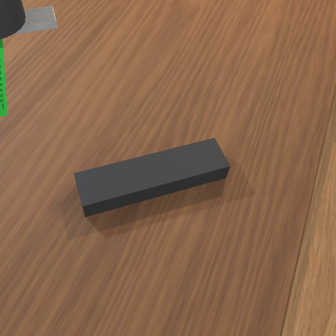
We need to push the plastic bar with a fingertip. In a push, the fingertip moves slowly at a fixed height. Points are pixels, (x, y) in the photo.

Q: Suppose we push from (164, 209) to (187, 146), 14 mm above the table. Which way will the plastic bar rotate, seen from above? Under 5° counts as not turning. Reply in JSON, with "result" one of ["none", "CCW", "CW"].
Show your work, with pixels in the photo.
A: In the photo, it goes mostly up.
The center of mass is at (152, 175).
The push's line passes right of the center of mass.
Pushing up, right of the center of mass, turns it counterclockwise.
Answer: {"result": "CCW"}
